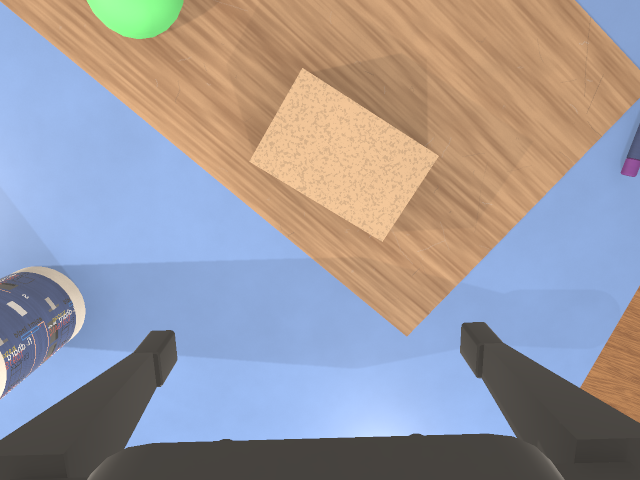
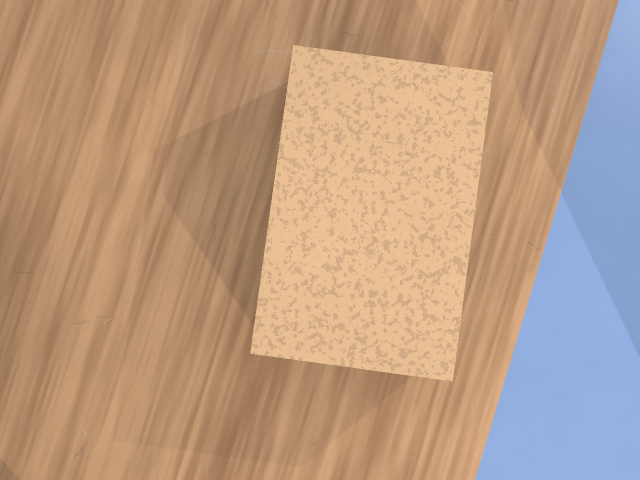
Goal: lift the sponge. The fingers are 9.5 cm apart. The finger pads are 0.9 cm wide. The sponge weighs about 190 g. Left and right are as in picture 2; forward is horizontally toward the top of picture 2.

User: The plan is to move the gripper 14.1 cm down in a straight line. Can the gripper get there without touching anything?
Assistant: Yes.
